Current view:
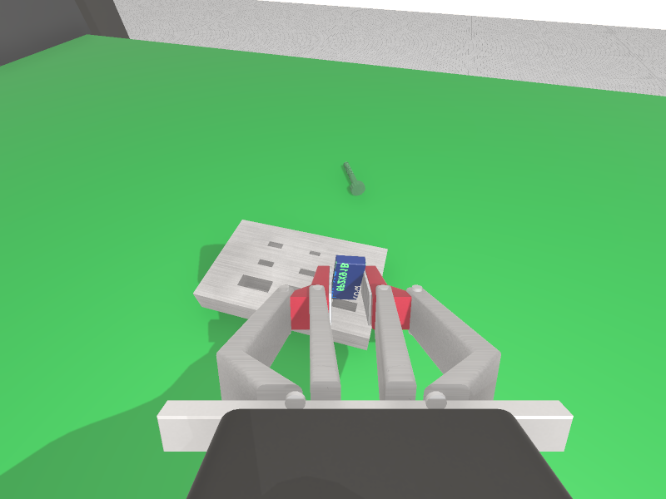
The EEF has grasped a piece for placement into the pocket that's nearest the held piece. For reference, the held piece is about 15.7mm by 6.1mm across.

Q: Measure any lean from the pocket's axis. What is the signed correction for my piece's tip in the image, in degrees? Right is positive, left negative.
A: 5°

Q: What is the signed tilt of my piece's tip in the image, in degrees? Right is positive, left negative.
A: -5°

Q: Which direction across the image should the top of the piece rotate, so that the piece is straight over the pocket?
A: Left

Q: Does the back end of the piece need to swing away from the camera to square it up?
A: No

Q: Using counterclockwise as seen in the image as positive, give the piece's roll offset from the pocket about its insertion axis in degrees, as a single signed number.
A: 15

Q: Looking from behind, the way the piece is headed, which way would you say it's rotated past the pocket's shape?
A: Counterclockwise.

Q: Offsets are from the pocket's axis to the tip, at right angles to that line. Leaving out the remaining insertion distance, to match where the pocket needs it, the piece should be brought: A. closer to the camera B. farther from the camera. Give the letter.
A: B

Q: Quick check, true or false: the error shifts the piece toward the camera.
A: True
